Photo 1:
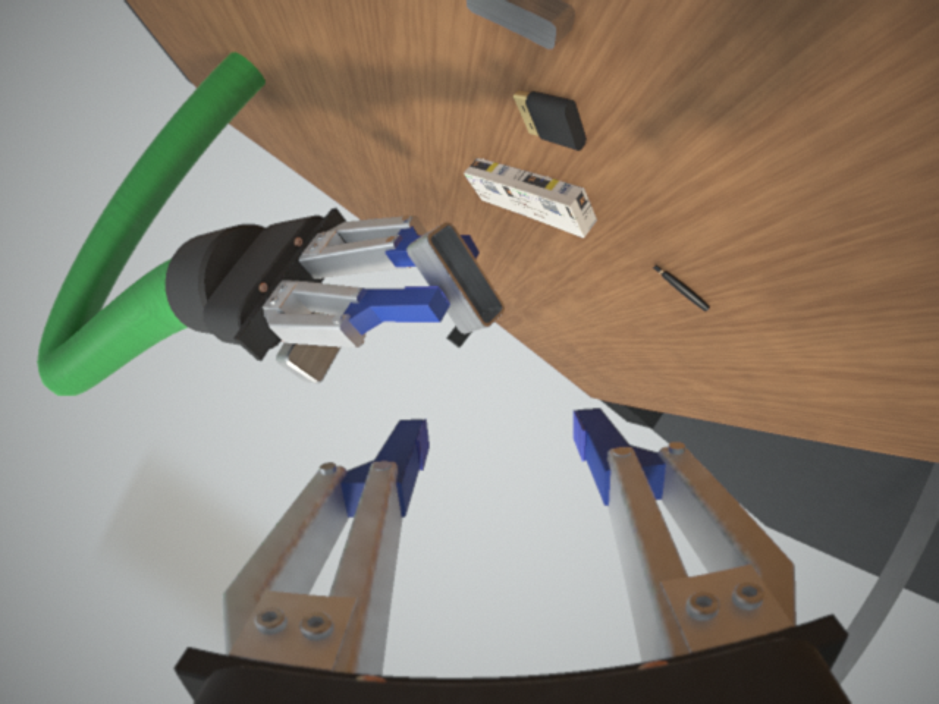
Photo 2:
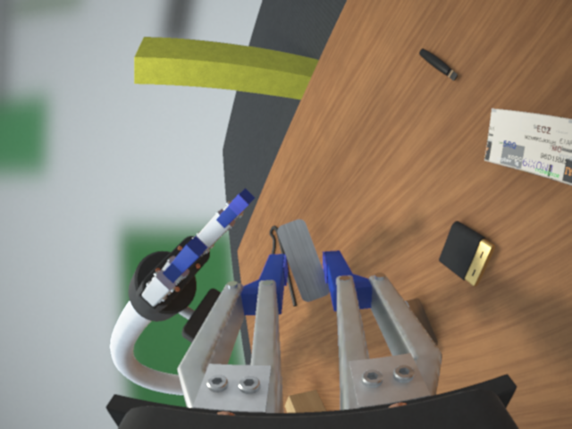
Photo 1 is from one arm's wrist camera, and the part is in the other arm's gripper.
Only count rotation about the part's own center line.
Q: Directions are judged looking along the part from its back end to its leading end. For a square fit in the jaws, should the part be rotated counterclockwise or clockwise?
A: Clockwise

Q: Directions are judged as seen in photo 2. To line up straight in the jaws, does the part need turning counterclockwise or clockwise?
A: Clockwise

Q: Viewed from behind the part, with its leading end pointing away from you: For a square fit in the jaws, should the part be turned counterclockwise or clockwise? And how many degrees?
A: 17° clockwise

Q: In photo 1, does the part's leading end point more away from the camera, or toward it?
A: Toward

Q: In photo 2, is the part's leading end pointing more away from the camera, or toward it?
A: Away
